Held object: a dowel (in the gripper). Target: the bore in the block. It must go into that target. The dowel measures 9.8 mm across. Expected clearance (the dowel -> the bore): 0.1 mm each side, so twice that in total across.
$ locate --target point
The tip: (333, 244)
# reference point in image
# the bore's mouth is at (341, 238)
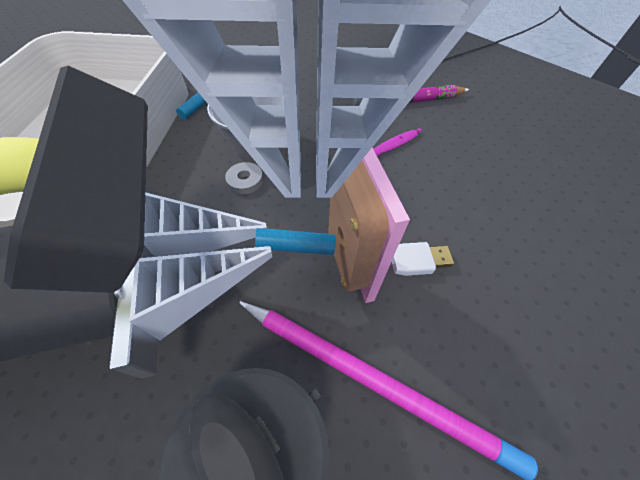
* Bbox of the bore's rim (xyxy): [338, 228, 344, 249]
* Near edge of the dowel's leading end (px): (336, 244)
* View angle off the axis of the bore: 78°
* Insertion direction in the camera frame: [0.97, -0.20, 0.14]
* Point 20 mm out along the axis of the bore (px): (299, 247)
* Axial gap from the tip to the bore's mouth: 3.6 mm
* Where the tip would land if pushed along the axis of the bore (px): (340, 243)
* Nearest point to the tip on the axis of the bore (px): (334, 240)
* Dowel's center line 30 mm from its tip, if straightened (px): (271, 257)
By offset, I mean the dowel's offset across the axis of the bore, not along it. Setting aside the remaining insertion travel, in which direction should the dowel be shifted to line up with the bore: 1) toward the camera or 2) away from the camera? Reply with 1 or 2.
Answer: 1
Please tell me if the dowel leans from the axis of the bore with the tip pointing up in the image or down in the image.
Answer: Down
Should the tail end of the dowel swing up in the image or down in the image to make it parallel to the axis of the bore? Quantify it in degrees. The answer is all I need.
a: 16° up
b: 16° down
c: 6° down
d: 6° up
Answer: b
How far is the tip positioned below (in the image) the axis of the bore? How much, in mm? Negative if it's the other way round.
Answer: +1.8
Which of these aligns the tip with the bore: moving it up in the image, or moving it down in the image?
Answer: Up
